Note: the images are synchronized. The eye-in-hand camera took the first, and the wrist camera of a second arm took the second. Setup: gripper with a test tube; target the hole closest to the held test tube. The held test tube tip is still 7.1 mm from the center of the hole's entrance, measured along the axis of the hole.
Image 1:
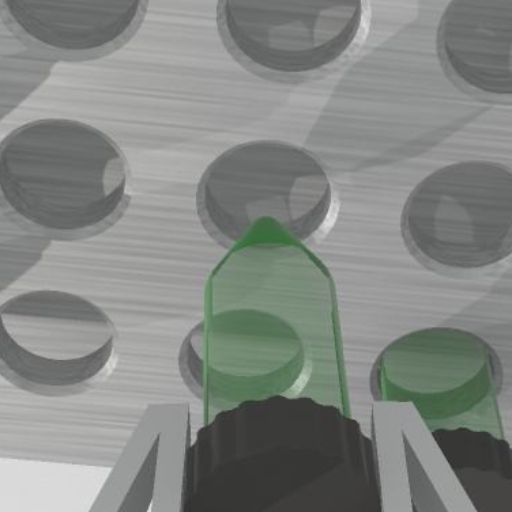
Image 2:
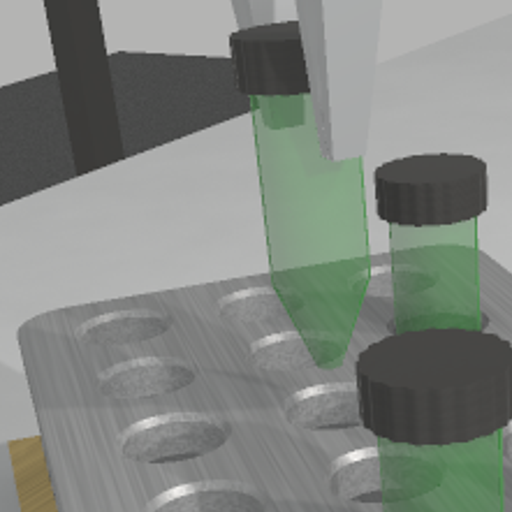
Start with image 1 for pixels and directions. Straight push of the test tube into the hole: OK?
Yes. It's lined up and straight, so slide it straight in.
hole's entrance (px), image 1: (267,201)
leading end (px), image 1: (266,229)
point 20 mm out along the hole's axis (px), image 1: (267,293)
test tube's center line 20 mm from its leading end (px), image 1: (271,329)
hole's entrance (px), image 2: (335,405)
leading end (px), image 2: (329,365)
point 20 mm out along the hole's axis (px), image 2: (324,285)
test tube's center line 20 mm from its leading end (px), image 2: (317,239)
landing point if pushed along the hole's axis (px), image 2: (333,406)
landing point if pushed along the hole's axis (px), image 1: (266,198)
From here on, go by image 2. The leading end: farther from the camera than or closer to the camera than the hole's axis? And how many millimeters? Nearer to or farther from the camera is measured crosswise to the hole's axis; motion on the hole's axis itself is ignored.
0.4 mm closer
